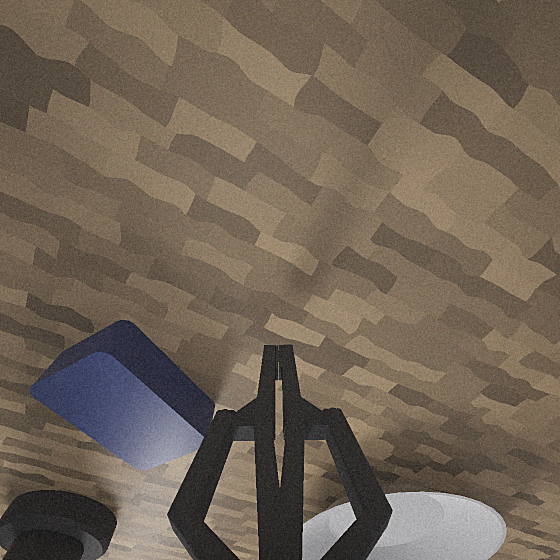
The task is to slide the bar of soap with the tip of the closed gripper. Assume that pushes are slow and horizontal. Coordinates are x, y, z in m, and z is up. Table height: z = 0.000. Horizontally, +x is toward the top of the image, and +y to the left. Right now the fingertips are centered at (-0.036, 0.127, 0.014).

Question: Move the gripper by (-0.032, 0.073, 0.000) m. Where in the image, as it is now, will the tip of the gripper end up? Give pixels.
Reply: (154, 394)

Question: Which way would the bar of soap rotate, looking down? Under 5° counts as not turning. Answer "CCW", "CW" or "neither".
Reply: neither
